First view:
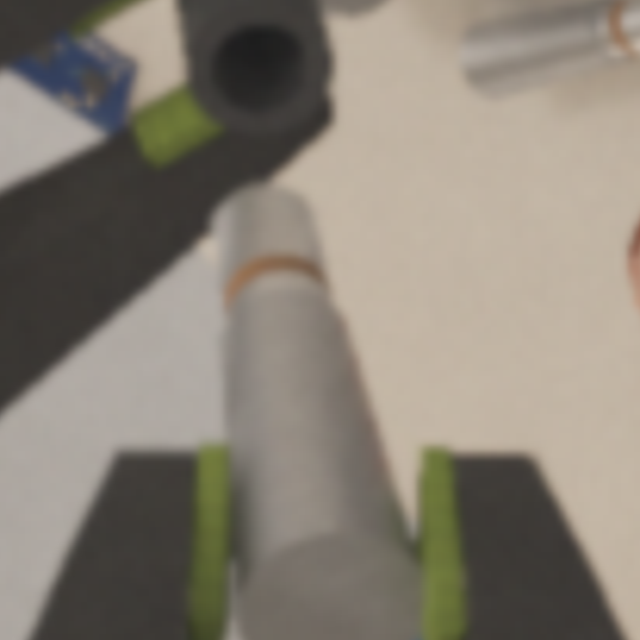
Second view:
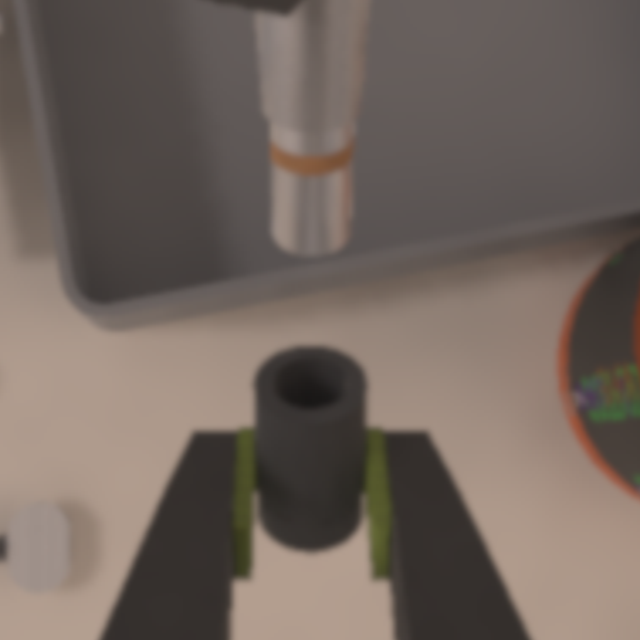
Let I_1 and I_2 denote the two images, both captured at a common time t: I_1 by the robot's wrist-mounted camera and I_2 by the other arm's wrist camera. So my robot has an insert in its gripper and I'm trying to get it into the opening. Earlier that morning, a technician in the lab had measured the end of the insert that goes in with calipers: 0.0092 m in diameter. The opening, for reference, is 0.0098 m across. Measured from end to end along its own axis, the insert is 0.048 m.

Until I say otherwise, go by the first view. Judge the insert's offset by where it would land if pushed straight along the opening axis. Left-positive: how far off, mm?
2 mm

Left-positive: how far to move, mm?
-2 mm

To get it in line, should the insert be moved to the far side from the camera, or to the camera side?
To the camera side, 1 mm.

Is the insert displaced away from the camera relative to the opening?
Yes

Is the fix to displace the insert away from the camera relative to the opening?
No
